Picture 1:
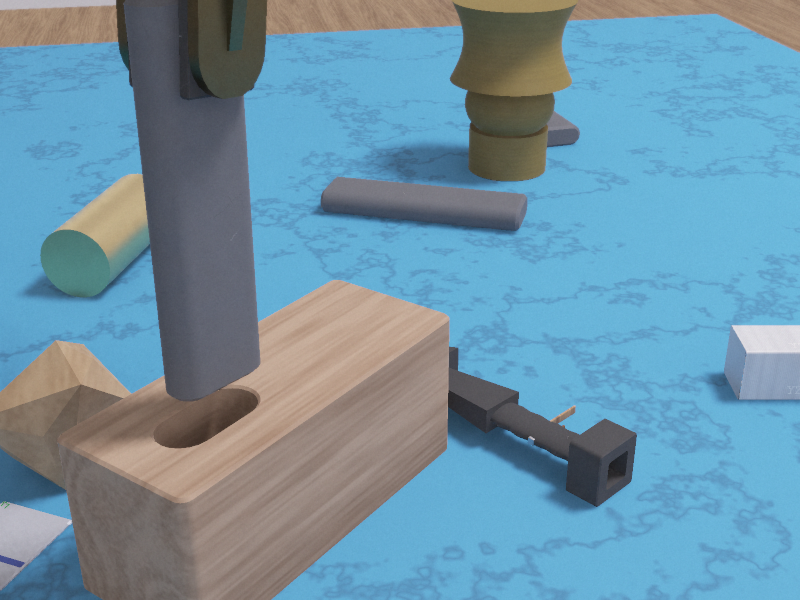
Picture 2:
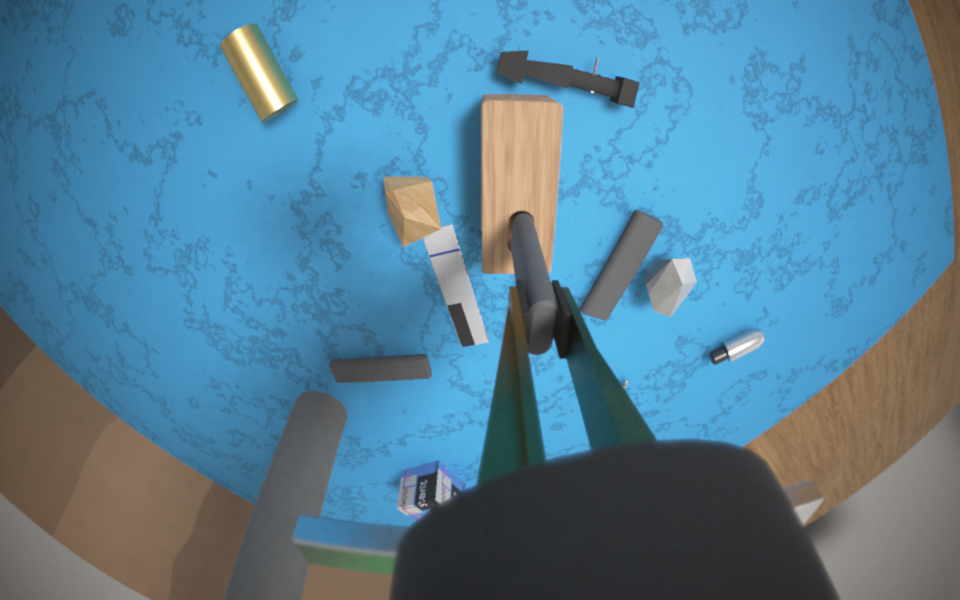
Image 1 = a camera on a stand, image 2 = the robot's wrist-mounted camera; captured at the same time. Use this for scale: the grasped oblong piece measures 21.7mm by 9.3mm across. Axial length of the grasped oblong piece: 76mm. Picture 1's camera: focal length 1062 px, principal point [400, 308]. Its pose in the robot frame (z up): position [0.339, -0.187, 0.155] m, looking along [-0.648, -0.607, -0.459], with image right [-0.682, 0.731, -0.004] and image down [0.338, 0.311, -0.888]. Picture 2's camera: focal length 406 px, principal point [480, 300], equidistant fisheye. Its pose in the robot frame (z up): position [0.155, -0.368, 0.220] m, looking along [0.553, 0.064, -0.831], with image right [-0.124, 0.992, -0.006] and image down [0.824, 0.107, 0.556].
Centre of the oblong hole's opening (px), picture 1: [206, 415]
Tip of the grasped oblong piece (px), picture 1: [214, 380]
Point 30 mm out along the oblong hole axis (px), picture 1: [192, 280]
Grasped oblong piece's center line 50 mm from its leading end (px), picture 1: [194, 139]
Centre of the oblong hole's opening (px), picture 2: [520, 234]
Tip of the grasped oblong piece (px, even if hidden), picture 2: [521, 233]
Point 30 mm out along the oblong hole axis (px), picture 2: [526, 263]
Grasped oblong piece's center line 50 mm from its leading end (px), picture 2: [532, 288]
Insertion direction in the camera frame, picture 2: [0.01, -0.56, 0.83]
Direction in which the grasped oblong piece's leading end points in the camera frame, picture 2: [0.01, -0.54, 0.84]
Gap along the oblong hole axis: 6.5 mm
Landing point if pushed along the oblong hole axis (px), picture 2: [520, 228]
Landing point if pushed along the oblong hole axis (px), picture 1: [217, 407]
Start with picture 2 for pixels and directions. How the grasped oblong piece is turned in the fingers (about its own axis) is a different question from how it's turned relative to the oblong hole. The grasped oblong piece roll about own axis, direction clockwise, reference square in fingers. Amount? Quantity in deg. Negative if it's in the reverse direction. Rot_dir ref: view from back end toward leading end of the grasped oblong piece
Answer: 4
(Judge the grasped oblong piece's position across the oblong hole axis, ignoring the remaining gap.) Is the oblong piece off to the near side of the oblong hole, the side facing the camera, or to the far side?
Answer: near
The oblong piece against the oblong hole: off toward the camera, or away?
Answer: toward the camera
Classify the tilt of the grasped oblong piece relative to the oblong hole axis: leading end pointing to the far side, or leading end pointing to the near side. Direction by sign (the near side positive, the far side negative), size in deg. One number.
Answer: -1
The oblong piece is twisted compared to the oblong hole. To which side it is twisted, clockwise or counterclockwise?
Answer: Clockwise
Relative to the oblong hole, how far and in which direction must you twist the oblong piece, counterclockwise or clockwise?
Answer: Twist it 4° counterclockwise.
